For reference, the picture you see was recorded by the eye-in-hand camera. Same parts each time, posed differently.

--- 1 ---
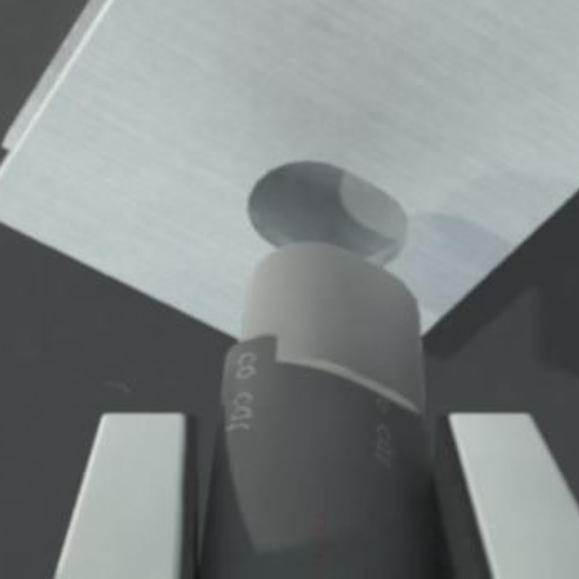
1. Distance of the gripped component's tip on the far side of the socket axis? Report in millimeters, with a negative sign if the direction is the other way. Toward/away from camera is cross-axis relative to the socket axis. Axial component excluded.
-2.7
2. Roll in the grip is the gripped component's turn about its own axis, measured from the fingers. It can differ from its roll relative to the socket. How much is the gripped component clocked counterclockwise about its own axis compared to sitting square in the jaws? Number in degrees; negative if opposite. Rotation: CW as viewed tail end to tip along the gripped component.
-29.3
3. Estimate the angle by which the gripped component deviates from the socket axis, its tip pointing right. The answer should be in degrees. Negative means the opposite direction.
0.0
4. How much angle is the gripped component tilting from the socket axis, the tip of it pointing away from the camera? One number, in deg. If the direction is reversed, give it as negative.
0.0
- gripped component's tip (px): (332,298)
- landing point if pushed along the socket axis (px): (336,203)

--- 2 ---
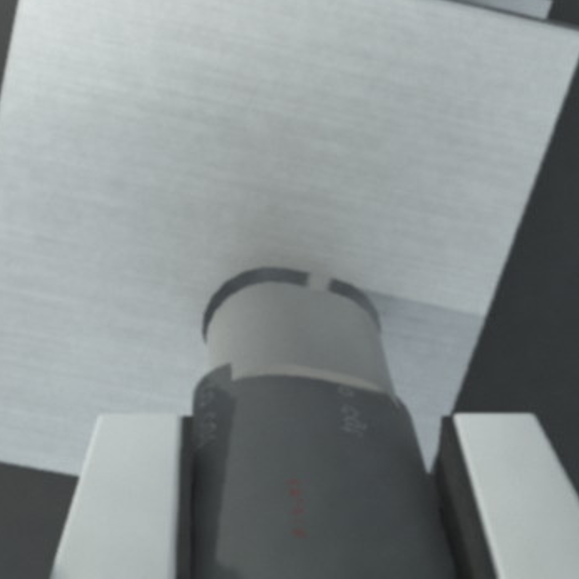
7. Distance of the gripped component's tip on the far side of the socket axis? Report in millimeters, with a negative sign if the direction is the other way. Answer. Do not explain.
0.1
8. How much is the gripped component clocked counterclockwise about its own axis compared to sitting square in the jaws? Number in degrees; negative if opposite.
-13.5
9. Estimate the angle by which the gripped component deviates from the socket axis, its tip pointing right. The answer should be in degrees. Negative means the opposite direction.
0.4
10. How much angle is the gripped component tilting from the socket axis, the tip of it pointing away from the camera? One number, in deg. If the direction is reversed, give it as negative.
-0.1
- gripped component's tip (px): (293,340)
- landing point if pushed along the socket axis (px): (291,332)

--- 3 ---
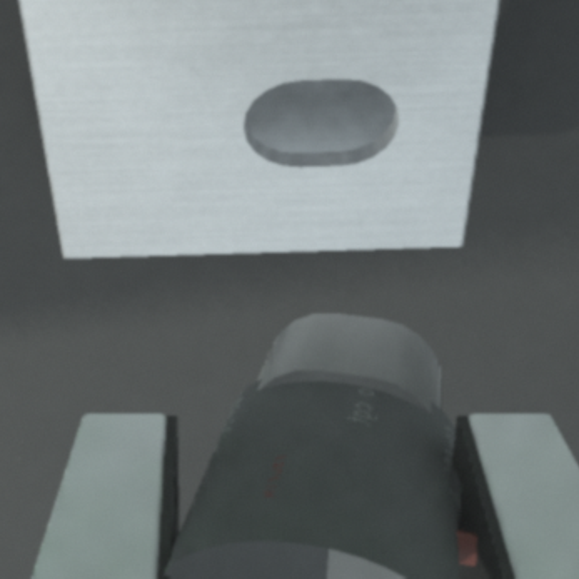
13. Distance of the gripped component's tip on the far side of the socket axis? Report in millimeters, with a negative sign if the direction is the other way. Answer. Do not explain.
6.7
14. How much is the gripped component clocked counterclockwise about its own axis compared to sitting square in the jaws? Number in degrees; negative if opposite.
-3.0
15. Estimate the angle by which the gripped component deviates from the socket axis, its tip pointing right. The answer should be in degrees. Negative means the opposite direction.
7.6
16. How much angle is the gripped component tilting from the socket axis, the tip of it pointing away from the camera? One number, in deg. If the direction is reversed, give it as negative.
31.2
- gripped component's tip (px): (353,374)
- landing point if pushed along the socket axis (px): (328,162)

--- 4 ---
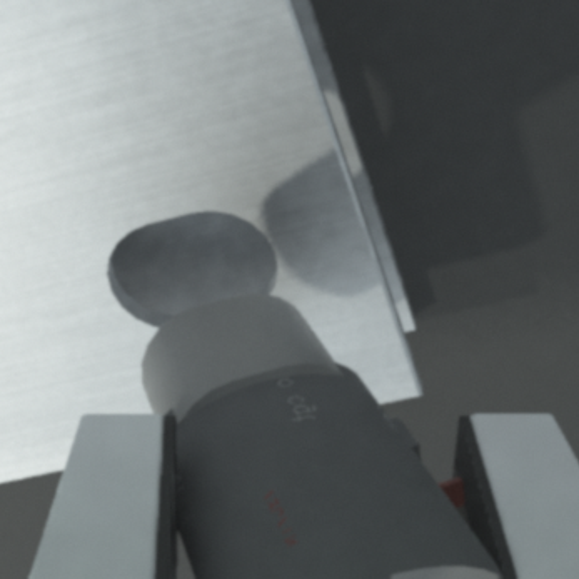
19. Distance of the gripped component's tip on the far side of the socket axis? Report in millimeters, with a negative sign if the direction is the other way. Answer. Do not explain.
3.6
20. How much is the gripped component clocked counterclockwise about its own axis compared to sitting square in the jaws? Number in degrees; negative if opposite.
8.9
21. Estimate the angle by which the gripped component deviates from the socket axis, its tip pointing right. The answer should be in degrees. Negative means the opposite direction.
-18.1
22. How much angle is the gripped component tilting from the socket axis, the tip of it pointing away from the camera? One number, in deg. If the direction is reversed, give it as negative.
11.8
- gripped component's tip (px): (225,354)
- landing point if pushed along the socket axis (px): (231,304)

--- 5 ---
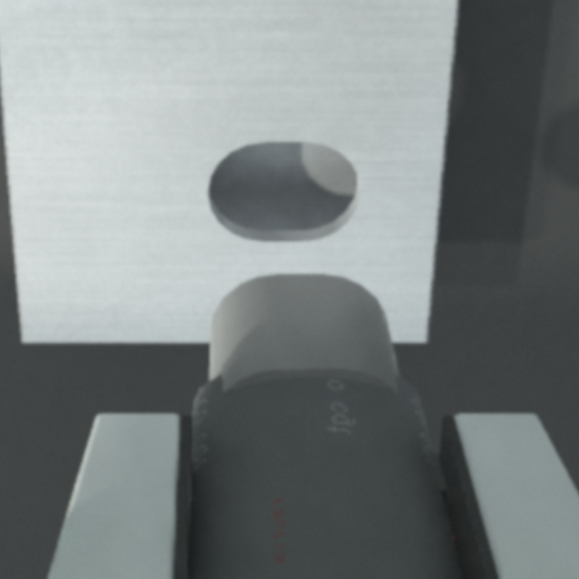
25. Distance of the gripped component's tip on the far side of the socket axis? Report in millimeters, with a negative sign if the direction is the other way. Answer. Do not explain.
0.0
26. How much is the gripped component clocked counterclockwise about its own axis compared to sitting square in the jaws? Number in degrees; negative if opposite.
0.0
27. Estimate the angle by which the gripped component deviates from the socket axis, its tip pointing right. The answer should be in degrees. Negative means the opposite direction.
0.0
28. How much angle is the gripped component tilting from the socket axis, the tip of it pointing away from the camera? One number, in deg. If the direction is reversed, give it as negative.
0.0
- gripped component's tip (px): (298,325)
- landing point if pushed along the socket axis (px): (284,192)

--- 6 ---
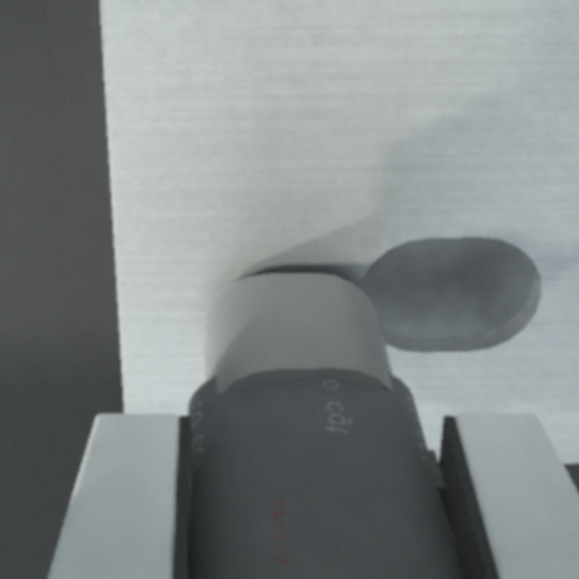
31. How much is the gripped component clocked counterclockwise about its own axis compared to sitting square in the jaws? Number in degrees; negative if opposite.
0.0
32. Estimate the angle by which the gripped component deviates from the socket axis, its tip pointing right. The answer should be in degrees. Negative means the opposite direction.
-0.9
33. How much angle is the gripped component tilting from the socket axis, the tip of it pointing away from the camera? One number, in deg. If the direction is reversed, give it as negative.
-0.3
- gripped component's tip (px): (289,325)
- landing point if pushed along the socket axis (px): (288,318)

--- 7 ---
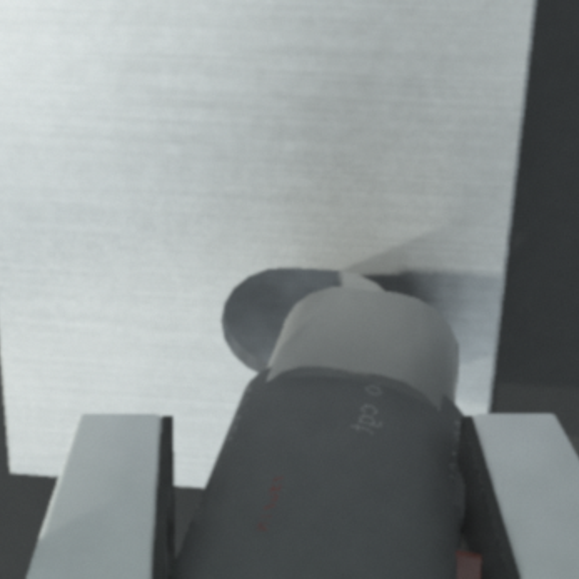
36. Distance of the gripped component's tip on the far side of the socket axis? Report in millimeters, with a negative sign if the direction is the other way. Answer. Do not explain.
-0.1
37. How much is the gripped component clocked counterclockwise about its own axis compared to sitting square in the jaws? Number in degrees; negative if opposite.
-0.6
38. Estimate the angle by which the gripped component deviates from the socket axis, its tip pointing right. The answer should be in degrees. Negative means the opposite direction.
8.4
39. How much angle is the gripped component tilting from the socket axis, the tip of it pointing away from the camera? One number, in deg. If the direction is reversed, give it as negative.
3.1
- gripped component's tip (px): (370,344)
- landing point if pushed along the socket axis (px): (370,327)

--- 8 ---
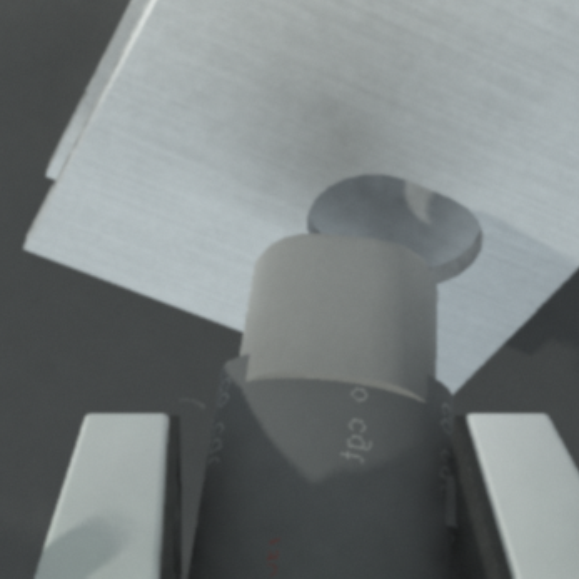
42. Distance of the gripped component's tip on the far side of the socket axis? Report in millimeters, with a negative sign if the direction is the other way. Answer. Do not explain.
-2.8
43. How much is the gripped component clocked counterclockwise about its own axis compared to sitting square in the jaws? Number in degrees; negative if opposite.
1.5
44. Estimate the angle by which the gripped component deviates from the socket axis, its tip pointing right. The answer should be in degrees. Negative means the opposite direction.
3.6
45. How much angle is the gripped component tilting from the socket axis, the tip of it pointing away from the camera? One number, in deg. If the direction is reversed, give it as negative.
-6.8
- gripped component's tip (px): (344,275)
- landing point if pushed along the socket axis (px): (345,214)
